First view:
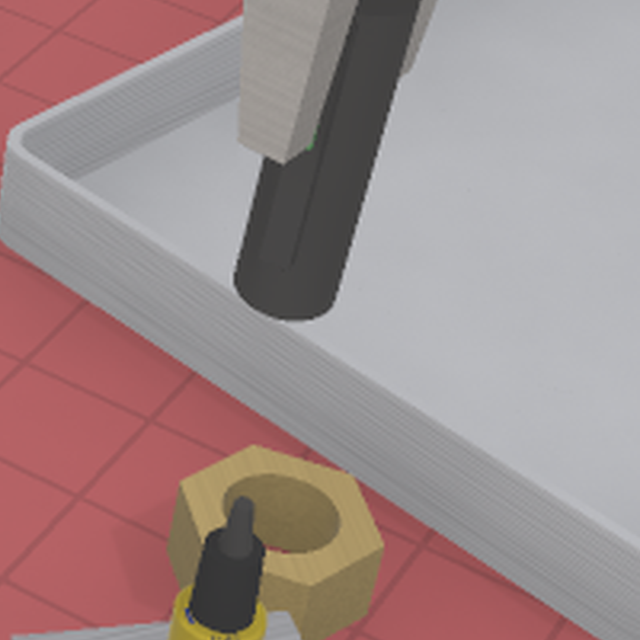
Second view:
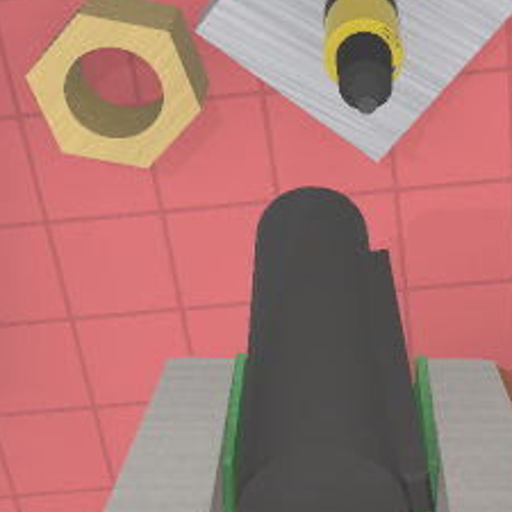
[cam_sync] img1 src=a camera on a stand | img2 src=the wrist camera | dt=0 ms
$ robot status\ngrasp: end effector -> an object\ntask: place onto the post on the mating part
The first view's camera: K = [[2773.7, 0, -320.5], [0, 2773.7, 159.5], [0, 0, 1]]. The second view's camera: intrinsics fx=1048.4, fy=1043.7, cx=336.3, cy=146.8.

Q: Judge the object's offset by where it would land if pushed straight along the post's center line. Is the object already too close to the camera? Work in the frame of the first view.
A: No
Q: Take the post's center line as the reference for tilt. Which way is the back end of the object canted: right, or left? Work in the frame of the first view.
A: It's canted right.
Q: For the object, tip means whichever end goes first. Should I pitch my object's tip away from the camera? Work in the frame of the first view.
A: No.
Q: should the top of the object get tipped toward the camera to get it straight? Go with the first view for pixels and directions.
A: no
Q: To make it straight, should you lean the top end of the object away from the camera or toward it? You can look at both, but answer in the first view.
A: away
